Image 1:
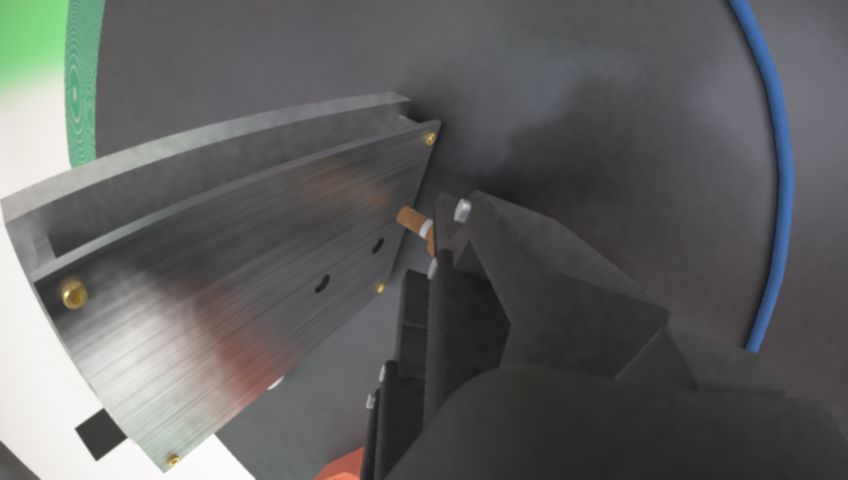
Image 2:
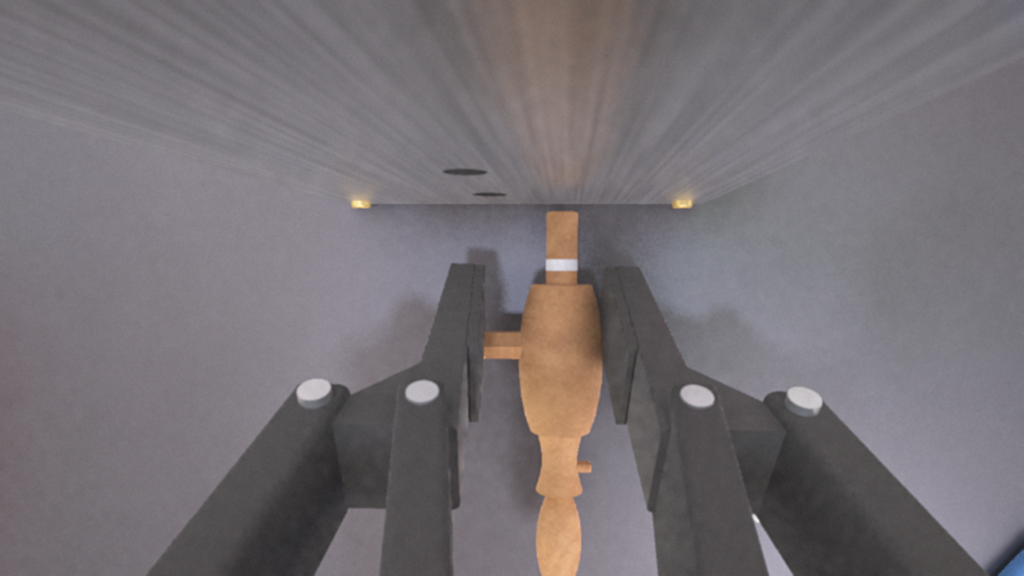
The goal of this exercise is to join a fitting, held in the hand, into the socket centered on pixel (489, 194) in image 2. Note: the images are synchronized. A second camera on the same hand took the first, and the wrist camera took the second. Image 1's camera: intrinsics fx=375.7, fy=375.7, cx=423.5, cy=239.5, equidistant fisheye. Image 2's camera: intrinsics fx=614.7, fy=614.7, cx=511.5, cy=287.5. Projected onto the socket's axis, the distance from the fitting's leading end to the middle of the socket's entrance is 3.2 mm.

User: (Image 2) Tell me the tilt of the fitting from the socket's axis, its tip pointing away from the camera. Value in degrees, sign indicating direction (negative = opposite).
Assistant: 0
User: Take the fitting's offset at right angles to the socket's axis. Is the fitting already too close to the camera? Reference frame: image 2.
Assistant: No
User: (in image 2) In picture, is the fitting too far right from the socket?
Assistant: Yes
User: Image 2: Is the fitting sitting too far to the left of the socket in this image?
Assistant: No
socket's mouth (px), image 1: x=378, y=245
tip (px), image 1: x=401, y=213
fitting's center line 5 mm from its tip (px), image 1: x=413, y=220
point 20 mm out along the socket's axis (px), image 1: x=423, y=274
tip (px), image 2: x=562, y=212
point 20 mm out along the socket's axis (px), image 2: x=489, y=293
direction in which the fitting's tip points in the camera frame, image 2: [0.01, -1.00, -0.04]
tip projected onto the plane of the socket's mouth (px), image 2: x=562, y=196
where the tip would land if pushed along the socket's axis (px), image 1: x=394, y=209
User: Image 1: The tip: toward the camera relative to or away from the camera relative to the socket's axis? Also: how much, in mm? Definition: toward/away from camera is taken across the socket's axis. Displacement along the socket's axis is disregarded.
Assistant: toward, 5.3 mm
